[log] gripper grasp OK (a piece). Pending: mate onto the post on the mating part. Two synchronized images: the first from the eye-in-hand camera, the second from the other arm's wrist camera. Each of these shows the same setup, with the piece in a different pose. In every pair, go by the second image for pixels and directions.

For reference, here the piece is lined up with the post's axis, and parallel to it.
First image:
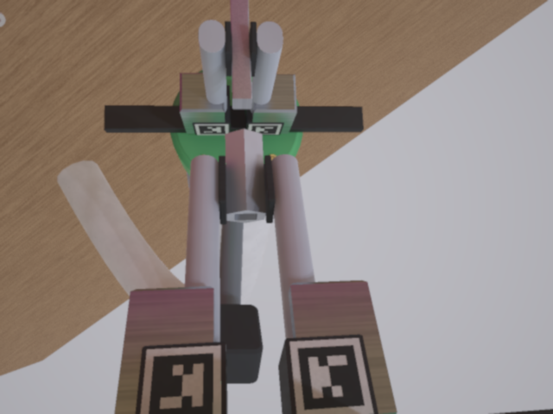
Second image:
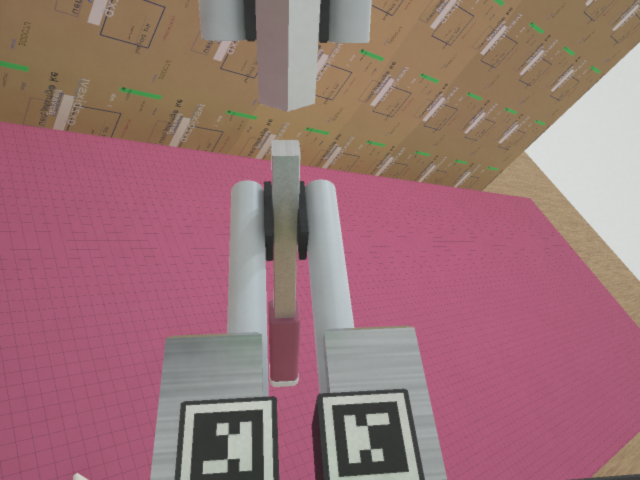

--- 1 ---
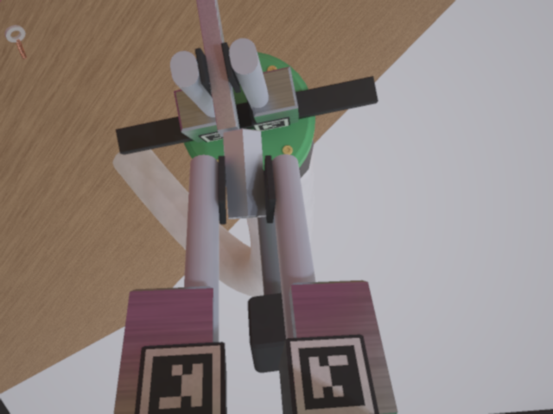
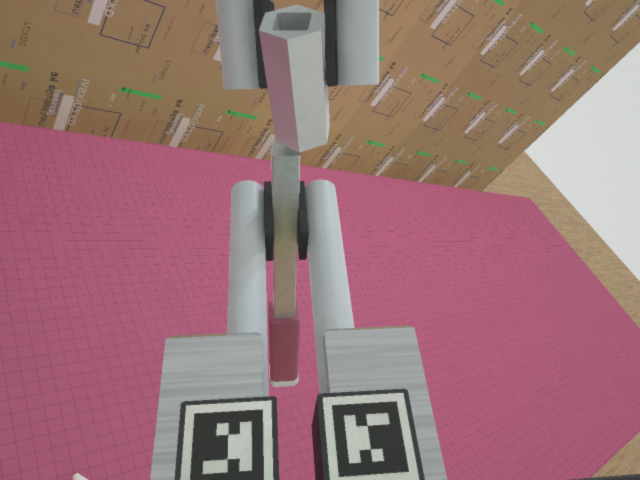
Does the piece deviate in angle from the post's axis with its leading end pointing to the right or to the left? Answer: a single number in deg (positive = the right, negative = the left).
6

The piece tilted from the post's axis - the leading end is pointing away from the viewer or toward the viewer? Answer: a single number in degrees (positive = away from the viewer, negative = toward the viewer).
7

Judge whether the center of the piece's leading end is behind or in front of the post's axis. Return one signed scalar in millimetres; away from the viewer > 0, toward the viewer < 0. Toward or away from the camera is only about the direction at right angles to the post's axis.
2.3
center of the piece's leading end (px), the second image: [303, 134]
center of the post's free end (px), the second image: [285, 147]
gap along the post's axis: 2.2 mm

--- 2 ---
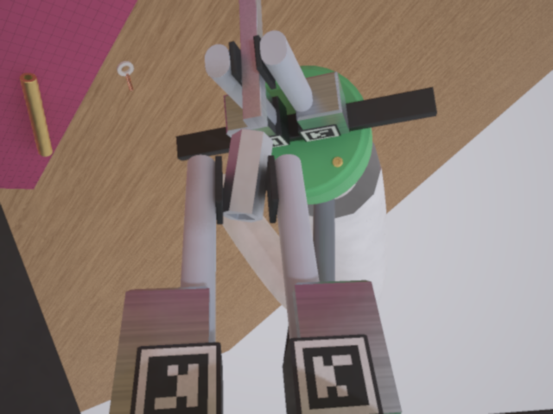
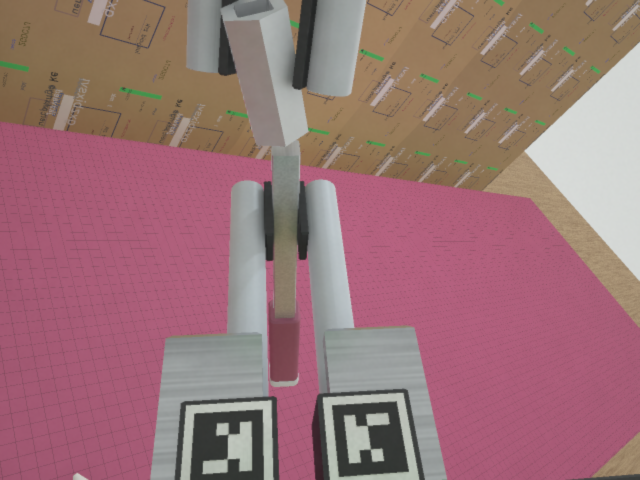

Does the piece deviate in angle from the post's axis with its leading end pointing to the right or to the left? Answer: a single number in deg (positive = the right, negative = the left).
11

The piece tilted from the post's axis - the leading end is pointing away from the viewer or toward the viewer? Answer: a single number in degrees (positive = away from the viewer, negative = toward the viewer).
1

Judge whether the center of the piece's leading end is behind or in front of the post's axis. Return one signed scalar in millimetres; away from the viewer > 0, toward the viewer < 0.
-0.9
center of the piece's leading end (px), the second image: [279, 131]
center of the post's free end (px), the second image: [285, 147]
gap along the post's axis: 4.6 mm

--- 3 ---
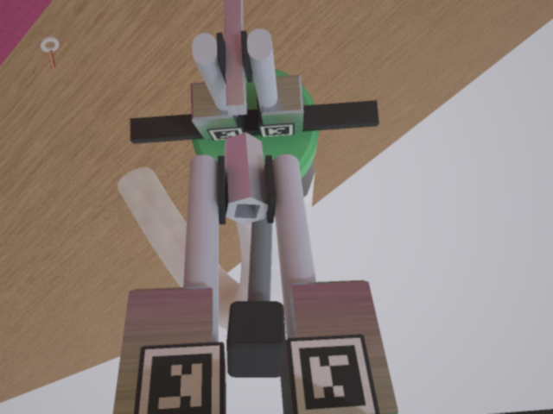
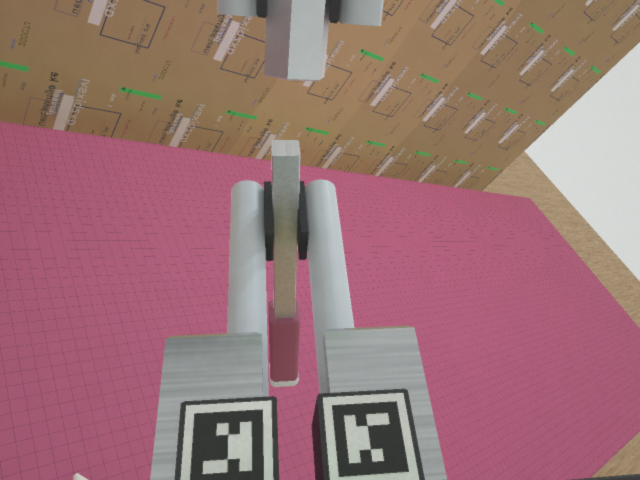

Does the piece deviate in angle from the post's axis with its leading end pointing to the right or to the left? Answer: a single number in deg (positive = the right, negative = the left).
-3

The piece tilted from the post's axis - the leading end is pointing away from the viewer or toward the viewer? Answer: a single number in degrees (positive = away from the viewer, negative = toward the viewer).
-19

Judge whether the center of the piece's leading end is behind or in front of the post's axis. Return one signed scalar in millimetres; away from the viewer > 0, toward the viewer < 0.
3.2
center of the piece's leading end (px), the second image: [294, 76]
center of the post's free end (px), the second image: [285, 147]
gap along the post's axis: 15.4 mm
